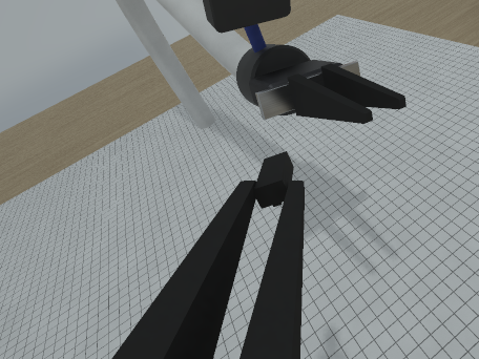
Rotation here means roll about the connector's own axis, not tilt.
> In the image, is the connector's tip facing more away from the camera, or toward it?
away
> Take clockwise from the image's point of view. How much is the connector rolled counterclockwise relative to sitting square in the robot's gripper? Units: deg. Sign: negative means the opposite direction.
+19.6
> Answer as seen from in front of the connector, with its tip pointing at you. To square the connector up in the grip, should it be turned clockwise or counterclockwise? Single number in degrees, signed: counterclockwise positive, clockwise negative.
+19.6
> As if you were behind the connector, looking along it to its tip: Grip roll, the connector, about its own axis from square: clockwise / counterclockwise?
counterclockwise
